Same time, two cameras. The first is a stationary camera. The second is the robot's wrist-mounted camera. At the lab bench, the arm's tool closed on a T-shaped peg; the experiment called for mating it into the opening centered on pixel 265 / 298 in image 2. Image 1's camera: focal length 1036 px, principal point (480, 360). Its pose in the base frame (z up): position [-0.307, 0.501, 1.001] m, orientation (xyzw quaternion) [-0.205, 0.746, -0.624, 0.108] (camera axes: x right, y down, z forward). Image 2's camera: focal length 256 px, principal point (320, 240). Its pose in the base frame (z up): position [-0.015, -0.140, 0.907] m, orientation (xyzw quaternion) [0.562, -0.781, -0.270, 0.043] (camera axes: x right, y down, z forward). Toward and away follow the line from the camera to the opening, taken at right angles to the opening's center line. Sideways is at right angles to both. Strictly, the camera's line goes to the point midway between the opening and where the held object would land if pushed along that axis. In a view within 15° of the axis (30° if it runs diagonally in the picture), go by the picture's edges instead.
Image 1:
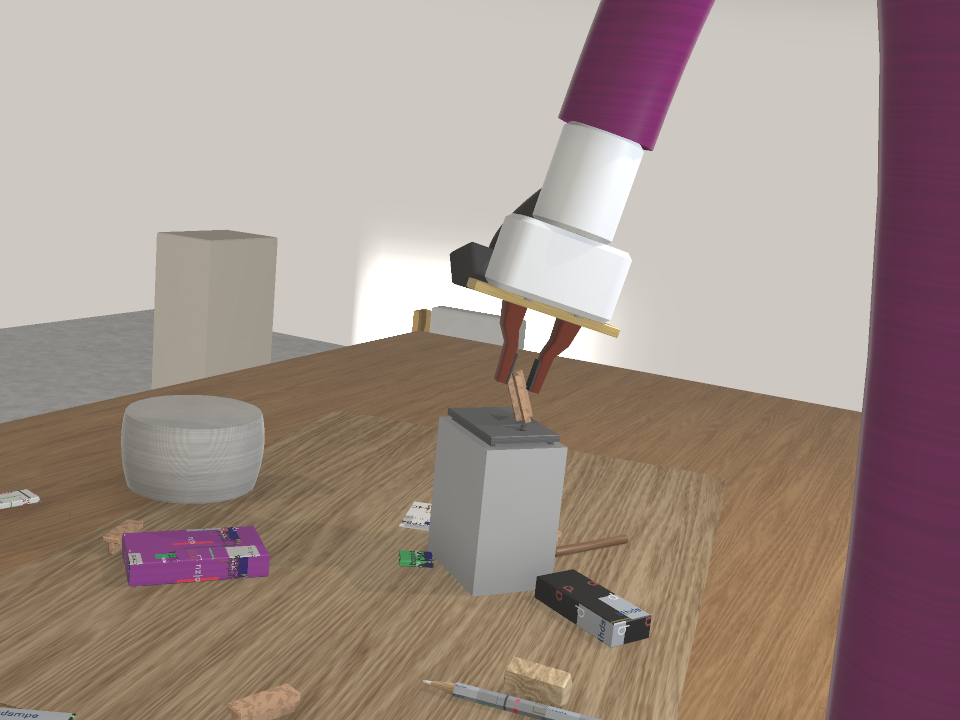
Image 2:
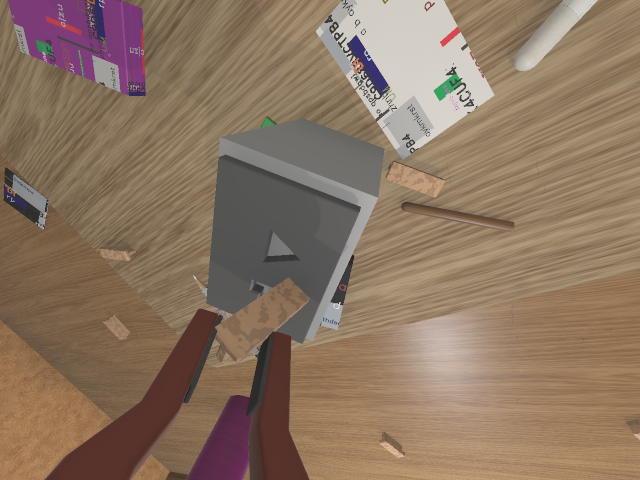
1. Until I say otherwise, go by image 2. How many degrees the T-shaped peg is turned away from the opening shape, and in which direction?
10° clockwise

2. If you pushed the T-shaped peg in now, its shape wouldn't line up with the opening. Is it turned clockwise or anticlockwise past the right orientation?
It's turned clockwise past it.

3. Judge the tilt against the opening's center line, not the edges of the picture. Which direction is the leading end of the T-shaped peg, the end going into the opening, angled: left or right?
right

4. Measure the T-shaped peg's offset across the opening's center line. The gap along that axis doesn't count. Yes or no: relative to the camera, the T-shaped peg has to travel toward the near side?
No

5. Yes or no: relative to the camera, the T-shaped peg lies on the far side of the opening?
No
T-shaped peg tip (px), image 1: (526, 420)
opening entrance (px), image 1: (516, 427)
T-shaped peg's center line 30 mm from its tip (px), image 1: (516, 377)
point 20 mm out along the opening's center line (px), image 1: (519, 396)
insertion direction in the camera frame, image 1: [-0.10, 0.98, 0.20]
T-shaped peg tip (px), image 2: (294, 295)
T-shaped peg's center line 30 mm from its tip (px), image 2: (230, 346)
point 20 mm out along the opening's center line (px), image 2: (240, 337)
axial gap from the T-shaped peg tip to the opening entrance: 1.6 mm
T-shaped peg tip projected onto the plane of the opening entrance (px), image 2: (296, 292)
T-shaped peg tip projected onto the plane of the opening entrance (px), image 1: (525, 423)
